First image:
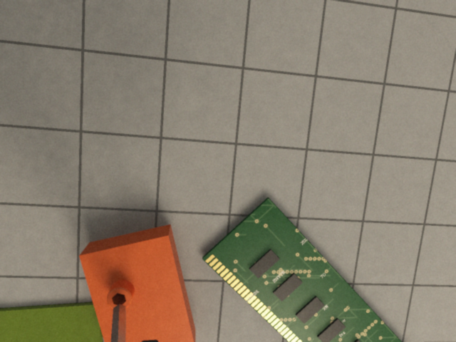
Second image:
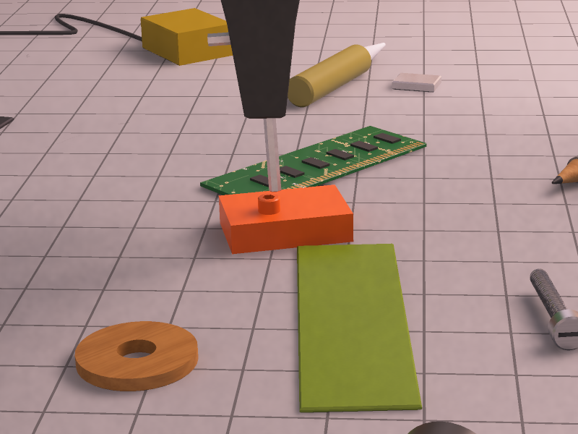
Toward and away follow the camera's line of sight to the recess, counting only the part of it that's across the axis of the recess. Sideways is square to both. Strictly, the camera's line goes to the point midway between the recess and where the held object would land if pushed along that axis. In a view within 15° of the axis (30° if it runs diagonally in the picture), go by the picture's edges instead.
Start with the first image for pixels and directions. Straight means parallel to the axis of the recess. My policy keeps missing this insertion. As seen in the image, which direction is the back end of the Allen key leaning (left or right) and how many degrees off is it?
Right, 9 degrees
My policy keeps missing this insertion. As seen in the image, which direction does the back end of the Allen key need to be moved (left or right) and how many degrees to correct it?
Left, 9 degrees
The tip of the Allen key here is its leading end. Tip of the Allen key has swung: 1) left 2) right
1
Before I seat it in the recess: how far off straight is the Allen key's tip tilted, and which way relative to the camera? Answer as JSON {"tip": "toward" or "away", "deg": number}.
{"tip": "away", "deg": 7}
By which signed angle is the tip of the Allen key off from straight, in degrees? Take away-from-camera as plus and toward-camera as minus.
+7°
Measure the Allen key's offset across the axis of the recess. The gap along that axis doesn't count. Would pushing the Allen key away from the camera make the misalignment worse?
Yes
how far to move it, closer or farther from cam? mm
closer, 2.1 mm
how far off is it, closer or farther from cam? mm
farther, 2.1 mm
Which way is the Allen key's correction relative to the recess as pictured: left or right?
Left
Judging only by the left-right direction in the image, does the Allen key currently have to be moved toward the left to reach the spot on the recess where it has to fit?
Yes
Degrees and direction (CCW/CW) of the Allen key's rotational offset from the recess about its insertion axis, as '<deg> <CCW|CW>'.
12 CW
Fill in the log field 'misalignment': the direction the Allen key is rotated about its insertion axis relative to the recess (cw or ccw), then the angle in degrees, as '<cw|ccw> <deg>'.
cw 12
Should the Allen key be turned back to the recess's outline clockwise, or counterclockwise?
counterclockwise
